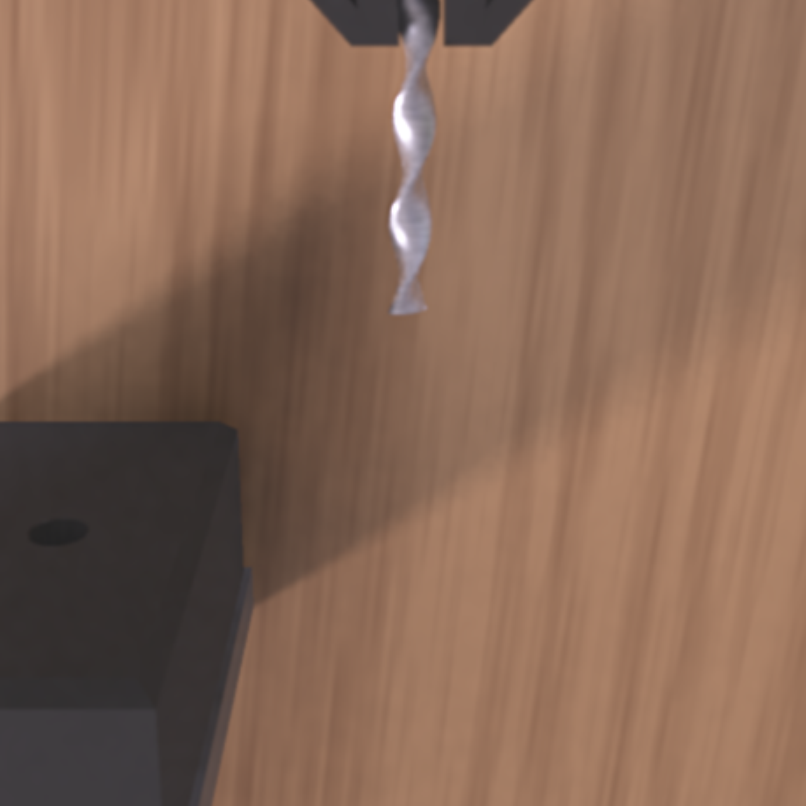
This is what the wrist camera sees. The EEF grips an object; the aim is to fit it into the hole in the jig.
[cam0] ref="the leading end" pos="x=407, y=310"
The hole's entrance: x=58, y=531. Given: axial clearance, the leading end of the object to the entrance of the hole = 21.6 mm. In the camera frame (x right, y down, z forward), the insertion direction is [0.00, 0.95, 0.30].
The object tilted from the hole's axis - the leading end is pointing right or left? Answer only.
left
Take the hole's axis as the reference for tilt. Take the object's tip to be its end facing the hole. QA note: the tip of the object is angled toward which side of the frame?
Left
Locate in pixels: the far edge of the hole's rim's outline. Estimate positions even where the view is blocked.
x=61, y=518
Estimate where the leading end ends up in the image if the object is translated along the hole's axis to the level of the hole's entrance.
x=407, y=522
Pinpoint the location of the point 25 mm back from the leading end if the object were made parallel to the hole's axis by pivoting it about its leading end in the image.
x=406, y=38
